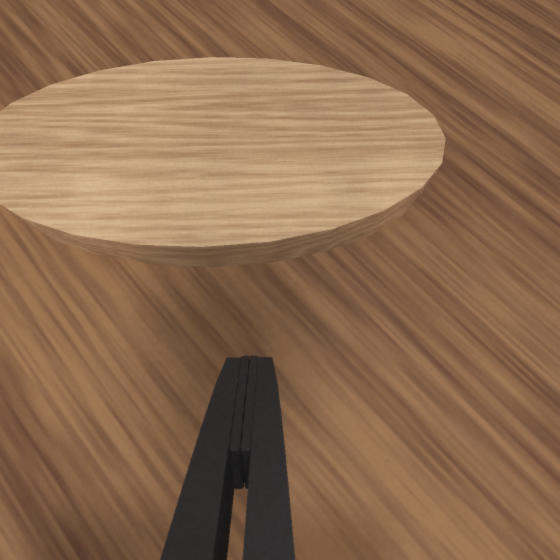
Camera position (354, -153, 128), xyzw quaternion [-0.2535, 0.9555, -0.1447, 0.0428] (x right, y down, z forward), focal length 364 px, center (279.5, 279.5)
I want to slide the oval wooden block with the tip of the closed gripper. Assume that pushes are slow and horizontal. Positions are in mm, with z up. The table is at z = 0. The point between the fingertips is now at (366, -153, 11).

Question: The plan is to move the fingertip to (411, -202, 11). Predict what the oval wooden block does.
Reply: It slides along with almost no turn.

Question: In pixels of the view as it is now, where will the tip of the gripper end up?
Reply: (216, 192)

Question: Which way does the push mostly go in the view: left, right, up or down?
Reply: up

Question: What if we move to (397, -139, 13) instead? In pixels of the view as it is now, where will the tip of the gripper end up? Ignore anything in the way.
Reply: (140, 361)

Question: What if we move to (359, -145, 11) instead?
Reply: (257, 408)

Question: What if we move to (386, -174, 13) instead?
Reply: (230, 286)
